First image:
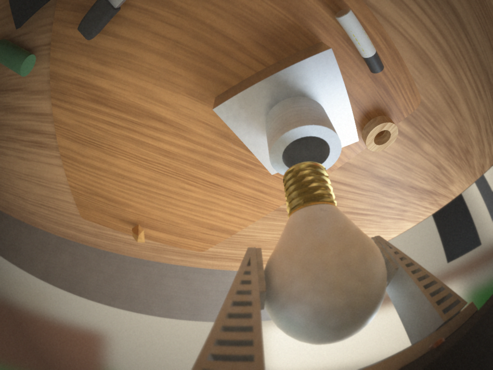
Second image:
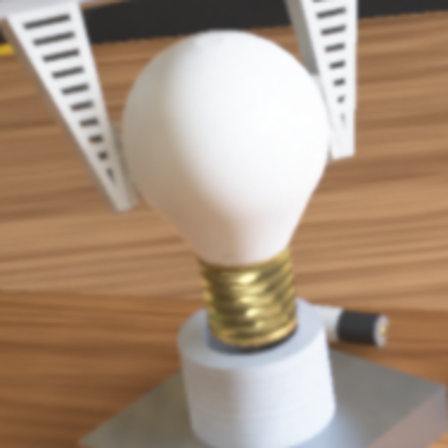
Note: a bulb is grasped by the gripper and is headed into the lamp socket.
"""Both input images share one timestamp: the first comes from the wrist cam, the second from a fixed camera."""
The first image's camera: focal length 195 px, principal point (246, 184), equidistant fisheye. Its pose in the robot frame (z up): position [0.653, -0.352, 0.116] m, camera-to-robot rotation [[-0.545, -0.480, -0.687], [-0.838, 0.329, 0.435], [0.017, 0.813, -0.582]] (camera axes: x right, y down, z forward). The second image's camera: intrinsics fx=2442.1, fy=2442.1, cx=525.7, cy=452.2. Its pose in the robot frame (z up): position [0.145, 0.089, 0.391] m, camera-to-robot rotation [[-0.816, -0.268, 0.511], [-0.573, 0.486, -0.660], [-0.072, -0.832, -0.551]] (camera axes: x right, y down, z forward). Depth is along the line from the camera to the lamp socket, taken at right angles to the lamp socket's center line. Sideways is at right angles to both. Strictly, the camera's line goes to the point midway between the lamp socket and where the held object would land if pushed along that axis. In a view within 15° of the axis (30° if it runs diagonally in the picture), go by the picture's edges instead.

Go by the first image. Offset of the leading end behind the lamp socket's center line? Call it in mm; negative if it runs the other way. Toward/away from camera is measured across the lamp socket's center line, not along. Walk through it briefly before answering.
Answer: The first image: leading end at (304, 175), lamp socket at (306, 155)
The second image: leading end at (254, 323), lamp socket at (250, 330)
Let g be the gap along the axis, d the offset away from the first image's camera, and s the offset to the right in the first image
s ≈ -4.1 mm
In the first image it looks 10.7 mm out along the axis: 0.75 g + 0.66 d + 0.02 s = 10.7
In the second image it looks 1.7 mm out along the axis: 0.87 g - 0.41 d + 0.29 s = 1.7
Solving: g = 7.2 mm, d = 8.2 mm
=> 8.2
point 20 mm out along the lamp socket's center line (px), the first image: (314, 184)
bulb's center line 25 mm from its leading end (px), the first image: (313, 215)
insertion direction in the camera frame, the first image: [-0.02, -0.81, 0.58]
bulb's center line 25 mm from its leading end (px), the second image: (241, 245)
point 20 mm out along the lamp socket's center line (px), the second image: (240, 269)
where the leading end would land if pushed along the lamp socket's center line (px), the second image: (257, 345)
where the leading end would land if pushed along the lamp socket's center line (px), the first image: (302, 165)
